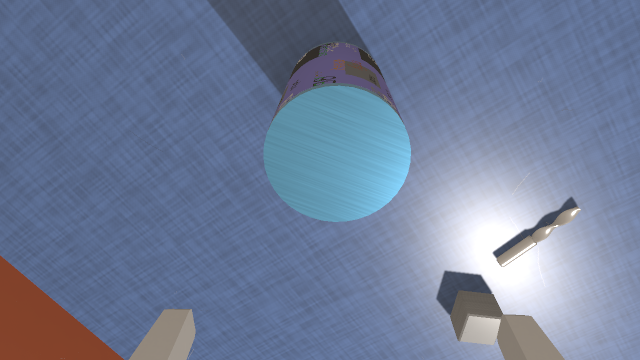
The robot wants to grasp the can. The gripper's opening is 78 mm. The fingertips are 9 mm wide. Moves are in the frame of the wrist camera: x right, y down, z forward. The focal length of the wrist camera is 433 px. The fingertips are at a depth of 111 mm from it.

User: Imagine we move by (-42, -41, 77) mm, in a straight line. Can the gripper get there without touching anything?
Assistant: Yes

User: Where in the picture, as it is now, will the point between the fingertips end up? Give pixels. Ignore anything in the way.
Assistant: (238, 170)
